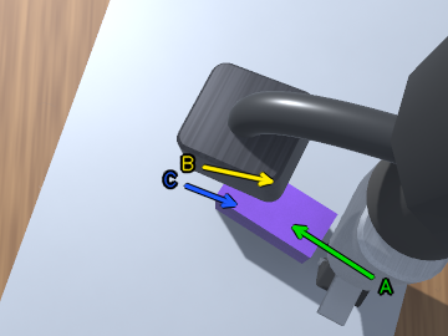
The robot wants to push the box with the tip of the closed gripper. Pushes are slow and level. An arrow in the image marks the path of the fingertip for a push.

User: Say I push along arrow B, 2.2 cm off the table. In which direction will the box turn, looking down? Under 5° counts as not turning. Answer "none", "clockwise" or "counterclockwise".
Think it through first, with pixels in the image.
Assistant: The push goes from (204, 167) to (270, 181).
In the image, it goes mostly right.
The center of mass is at (273, 211).
The push's line passes above the center of mass.
Pushing right, above the center of mass, turns it clockwise.
Answer: clockwise
